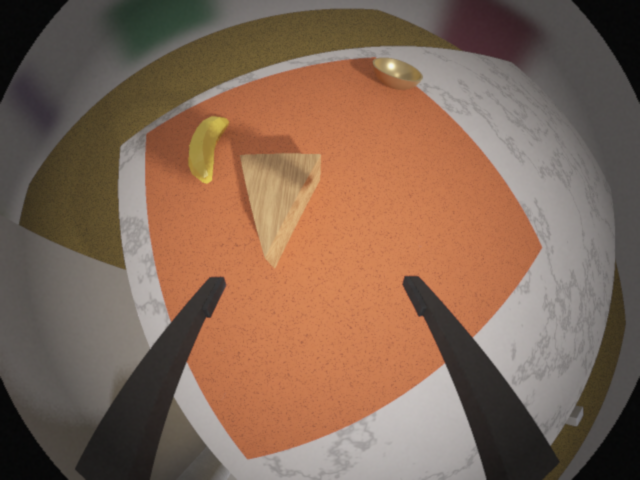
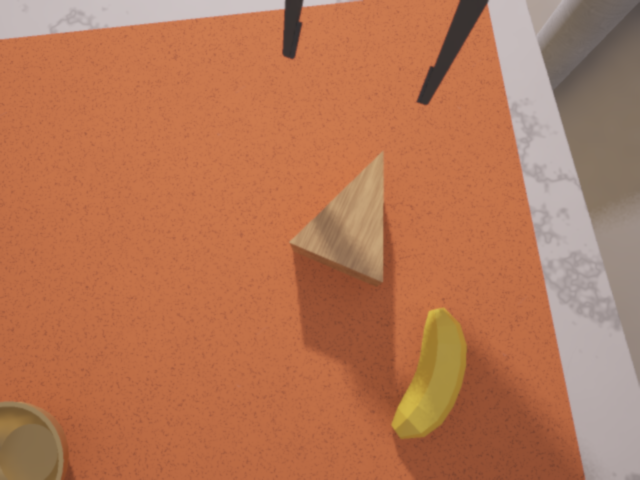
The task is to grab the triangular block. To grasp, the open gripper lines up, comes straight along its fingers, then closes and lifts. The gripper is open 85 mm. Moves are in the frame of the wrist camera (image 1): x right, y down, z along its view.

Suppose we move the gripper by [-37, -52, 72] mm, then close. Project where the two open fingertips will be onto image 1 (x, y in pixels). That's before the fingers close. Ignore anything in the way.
[222, 201] and [324, 199]

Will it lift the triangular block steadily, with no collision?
Yes.

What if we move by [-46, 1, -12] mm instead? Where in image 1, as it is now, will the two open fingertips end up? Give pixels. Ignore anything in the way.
[142, 279] and [304, 289]

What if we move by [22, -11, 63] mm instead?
[288, 251] and [399, 250]

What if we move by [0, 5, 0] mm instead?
[226, 290] and [401, 289]

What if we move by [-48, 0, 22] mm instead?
[176, 270] and [306, 274]
